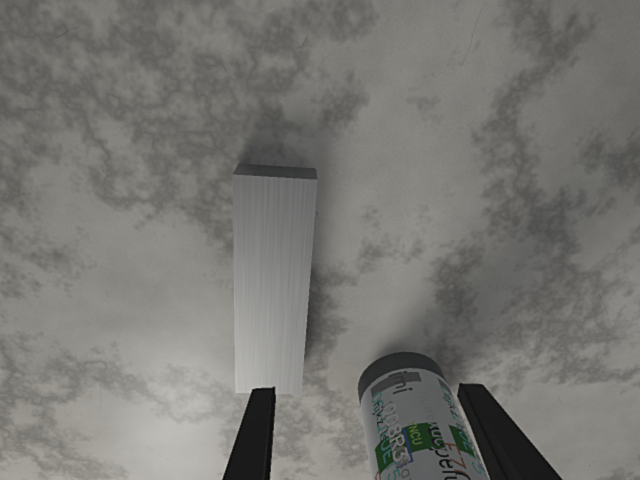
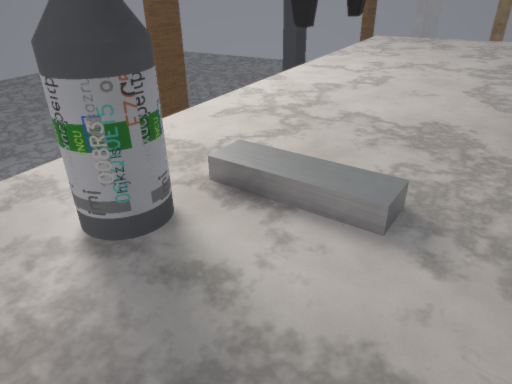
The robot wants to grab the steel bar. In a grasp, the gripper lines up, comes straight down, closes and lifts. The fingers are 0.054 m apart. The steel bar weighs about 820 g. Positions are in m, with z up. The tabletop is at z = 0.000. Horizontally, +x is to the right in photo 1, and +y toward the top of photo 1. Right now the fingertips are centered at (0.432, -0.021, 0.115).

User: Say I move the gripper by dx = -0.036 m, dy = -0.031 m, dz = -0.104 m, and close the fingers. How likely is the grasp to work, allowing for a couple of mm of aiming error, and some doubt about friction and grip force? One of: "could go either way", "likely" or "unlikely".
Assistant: likely
